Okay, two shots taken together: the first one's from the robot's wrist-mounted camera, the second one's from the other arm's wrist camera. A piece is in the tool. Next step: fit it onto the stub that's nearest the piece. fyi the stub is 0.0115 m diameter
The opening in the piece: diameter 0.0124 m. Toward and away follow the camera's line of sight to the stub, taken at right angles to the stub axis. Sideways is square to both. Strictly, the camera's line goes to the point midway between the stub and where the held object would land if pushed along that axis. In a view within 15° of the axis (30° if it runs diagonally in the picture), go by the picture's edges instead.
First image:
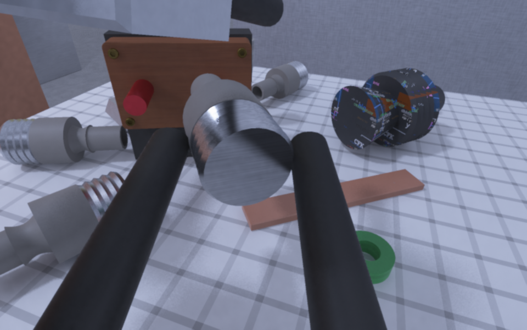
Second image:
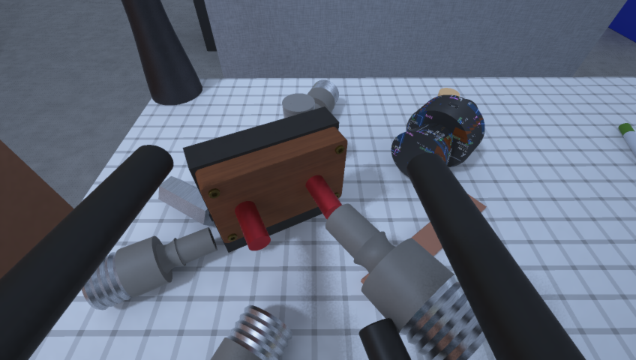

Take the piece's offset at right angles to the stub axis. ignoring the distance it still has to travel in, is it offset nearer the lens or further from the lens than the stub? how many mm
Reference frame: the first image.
nearer the lens, 10.7 mm
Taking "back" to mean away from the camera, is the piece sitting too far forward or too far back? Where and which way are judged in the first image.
too far forward
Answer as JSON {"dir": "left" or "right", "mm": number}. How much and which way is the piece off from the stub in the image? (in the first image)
{"dir": "left", "mm": 4.8}
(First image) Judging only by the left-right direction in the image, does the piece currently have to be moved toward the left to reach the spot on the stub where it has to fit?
No
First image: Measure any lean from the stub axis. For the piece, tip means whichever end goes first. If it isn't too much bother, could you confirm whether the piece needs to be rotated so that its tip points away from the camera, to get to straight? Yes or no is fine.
No
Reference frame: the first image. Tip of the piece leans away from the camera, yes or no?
Yes
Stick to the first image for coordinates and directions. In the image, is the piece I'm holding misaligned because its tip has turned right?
No
